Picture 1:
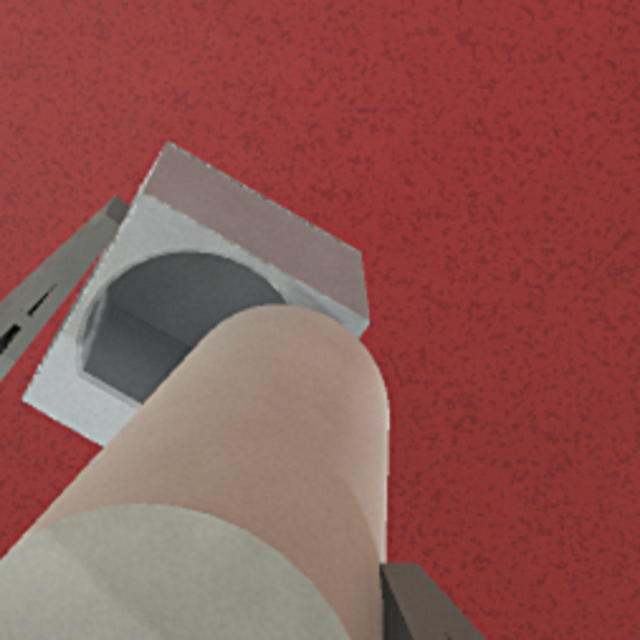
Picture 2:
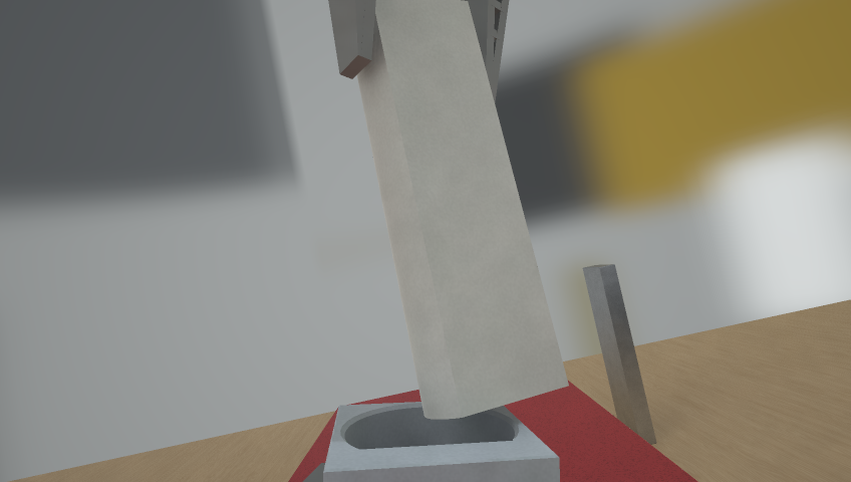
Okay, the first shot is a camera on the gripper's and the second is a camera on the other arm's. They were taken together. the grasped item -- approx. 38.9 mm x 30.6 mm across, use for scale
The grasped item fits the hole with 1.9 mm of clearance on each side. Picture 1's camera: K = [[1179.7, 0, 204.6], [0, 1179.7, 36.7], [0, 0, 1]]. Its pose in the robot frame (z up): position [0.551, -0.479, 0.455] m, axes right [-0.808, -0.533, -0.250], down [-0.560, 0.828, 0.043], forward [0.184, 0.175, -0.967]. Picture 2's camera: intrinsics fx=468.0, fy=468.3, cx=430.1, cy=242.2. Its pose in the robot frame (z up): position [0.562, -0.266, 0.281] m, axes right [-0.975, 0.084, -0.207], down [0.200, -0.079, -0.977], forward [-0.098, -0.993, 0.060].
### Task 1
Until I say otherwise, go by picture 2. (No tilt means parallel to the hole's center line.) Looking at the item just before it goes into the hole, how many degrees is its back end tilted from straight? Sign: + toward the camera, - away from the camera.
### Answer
-7°

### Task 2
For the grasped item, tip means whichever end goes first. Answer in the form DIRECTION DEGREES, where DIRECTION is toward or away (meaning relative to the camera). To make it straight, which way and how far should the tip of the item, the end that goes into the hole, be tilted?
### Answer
away 7

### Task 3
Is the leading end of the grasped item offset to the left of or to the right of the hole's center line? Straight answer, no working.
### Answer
Right

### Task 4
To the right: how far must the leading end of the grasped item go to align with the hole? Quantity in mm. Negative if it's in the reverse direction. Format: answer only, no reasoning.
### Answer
-17

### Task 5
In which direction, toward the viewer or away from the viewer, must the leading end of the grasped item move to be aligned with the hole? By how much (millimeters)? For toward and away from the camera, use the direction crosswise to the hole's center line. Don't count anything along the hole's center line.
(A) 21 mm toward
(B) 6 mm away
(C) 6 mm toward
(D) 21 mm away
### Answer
C

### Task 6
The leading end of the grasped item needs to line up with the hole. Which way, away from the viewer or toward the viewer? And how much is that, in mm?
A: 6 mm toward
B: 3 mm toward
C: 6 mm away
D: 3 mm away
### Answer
A

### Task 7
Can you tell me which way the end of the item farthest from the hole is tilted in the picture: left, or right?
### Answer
Left

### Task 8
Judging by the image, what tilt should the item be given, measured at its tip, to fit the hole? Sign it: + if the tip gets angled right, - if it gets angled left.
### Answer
-12°

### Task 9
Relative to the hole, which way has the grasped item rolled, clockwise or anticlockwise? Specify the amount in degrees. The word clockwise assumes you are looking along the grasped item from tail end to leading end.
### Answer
16° anticlockwise

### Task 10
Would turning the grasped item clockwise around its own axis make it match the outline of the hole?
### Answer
Yes

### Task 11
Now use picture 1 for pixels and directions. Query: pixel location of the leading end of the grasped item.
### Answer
(282, 411)

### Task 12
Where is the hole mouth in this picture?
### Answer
(192, 362)

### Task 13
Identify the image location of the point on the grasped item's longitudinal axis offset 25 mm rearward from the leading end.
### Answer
(267, 447)

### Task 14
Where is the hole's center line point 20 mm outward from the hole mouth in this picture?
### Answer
(181, 411)

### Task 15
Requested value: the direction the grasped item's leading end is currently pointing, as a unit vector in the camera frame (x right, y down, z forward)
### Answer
[0.16, 0.07, 0.98]

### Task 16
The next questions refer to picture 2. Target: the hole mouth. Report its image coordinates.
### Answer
(429, 425)

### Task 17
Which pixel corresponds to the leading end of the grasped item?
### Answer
(495, 399)

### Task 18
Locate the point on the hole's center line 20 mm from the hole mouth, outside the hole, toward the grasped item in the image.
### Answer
(428, 346)

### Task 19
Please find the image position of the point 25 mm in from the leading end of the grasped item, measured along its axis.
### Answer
(474, 307)

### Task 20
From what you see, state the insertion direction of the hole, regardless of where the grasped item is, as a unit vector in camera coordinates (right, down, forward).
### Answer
[0.01, 1.00, -0.08]

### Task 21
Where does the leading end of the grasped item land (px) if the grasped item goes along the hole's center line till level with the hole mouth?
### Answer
(496, 419)

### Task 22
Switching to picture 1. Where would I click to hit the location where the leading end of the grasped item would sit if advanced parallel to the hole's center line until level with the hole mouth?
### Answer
(282, 398)
